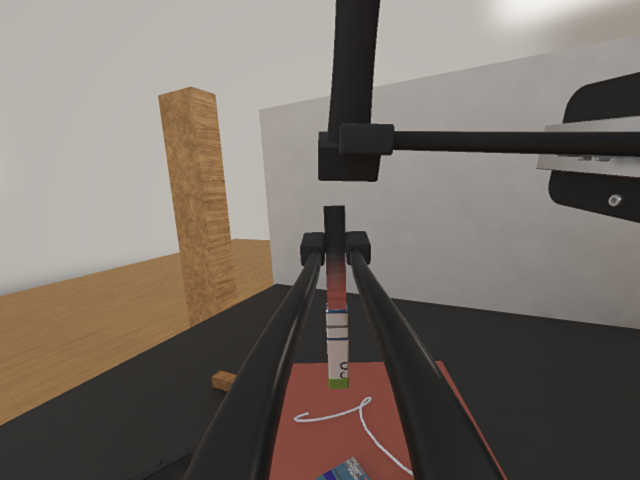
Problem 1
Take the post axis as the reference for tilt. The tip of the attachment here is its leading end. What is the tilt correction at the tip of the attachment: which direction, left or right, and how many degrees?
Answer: Right, 3.9°
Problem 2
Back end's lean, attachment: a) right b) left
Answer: a
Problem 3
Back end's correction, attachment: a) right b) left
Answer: b
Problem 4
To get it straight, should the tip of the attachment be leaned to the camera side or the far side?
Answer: Lean it 10.6° to the camera side.
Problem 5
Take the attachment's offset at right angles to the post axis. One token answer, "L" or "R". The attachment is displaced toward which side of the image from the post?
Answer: R
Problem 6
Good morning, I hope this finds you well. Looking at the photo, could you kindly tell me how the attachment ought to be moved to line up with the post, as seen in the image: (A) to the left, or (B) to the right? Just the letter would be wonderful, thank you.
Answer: A
